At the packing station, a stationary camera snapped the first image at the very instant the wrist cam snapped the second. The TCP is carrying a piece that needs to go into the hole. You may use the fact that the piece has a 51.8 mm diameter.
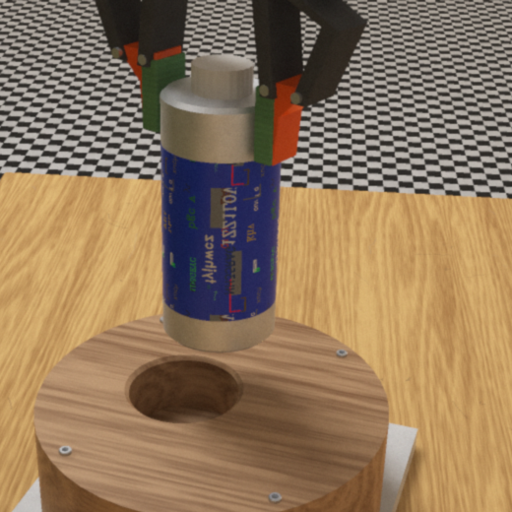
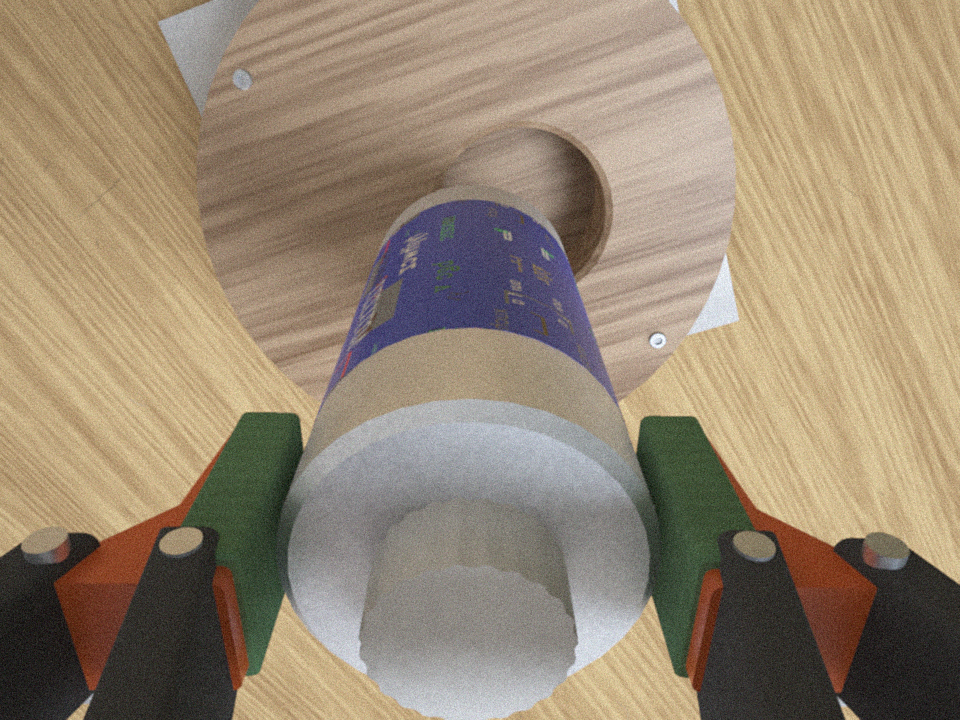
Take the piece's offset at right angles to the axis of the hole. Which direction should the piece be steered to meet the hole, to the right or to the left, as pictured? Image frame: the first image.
It should be steered to the left.

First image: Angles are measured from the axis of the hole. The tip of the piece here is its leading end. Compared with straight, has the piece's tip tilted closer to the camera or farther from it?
Closer to the camera.

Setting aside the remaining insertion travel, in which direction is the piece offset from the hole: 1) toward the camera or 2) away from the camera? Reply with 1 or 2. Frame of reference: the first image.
1

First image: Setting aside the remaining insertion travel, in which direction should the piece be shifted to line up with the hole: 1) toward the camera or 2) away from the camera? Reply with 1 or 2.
2
